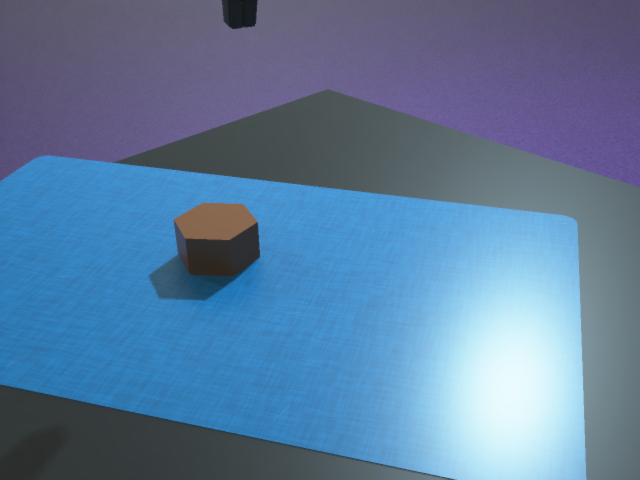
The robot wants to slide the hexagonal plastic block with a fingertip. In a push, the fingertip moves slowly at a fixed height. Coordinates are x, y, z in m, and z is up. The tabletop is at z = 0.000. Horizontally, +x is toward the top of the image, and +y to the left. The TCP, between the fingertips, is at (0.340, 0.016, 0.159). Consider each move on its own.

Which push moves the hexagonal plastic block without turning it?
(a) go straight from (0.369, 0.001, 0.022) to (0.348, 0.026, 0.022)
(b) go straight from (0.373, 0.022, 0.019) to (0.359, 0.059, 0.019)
(a)

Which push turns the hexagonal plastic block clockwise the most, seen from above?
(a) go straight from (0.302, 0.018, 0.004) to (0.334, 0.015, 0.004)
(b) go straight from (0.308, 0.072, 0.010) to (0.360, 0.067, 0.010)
(b)

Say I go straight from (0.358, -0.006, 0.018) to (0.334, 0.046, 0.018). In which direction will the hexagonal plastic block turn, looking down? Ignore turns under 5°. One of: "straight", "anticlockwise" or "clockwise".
straight

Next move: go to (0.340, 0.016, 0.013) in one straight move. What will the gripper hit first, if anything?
The hexagonal plastic block

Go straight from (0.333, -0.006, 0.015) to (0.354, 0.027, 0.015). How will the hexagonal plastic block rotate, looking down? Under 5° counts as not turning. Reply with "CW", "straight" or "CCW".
CCW

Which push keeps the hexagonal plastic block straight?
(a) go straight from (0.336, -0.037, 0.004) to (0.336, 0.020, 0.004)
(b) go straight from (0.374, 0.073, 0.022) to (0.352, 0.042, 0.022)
(a)

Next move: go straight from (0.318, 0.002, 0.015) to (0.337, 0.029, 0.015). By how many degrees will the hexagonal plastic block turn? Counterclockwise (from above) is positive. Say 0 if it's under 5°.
9

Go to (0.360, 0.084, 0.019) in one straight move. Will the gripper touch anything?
No.

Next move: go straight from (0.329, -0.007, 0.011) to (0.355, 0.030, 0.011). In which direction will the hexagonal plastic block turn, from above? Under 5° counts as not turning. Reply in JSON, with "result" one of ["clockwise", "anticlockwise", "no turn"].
{"result": "anticlockwise"}

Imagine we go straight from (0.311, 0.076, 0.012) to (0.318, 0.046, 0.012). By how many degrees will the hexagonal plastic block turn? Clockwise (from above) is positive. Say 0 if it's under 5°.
-25
